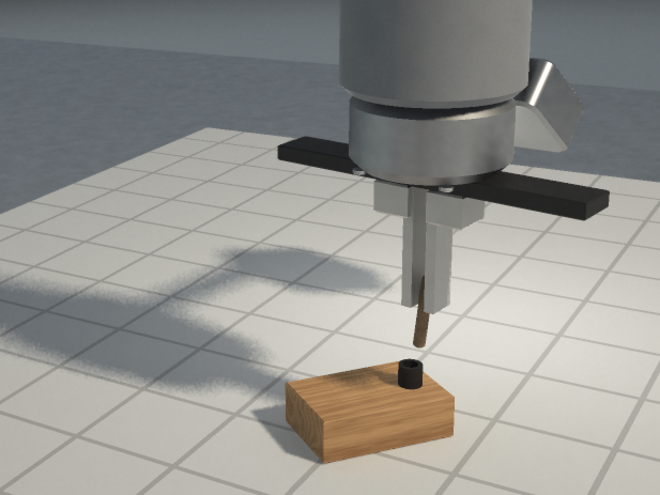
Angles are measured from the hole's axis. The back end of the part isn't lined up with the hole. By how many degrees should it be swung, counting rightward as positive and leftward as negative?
-6°
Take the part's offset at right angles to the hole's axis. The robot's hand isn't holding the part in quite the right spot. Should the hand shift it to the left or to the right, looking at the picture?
It should shift it to the left.
